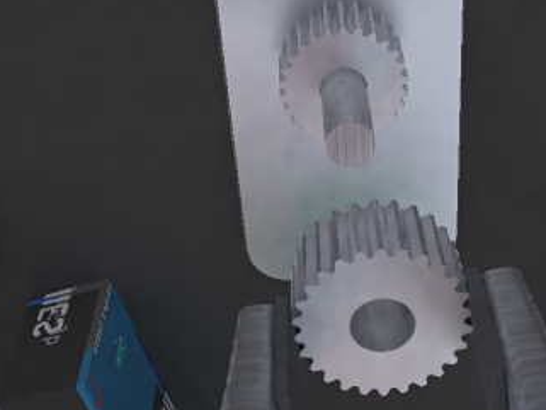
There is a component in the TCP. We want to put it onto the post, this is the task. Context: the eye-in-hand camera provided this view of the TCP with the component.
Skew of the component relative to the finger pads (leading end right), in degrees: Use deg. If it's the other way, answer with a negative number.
0
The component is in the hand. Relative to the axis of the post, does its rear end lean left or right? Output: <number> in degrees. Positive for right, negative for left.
0
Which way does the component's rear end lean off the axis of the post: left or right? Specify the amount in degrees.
0 degrees
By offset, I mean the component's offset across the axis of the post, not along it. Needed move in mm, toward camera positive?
3.6 mm
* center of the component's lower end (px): (375, 272)
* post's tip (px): (350, 145)
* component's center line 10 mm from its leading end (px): (380, 309)
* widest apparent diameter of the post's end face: 51 px
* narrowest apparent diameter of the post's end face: 45 px
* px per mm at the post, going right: 5.6
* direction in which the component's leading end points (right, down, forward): [0.01, -0.55, 0.83]
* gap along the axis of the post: 34.8 mm
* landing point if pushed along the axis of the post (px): (361, 161)
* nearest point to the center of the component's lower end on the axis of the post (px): (362, 254)
